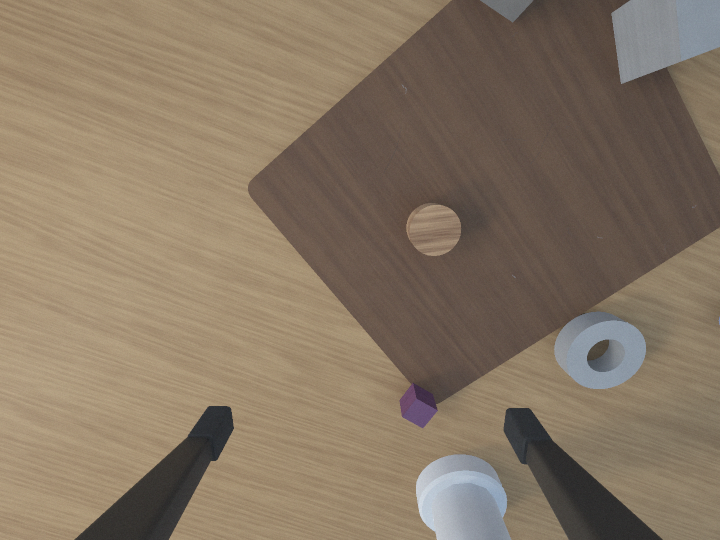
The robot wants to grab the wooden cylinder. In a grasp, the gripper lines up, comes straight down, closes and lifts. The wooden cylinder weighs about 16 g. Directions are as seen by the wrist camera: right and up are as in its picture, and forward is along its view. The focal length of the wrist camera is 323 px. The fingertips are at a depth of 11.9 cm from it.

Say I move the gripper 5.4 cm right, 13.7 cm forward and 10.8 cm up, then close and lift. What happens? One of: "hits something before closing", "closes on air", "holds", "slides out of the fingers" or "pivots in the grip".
slides out of the fingers

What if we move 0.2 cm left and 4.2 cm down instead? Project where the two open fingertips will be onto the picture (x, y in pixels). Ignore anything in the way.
(226, 531) and (497, 535)

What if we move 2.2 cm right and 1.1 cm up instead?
(293, 389) and (565, 390)
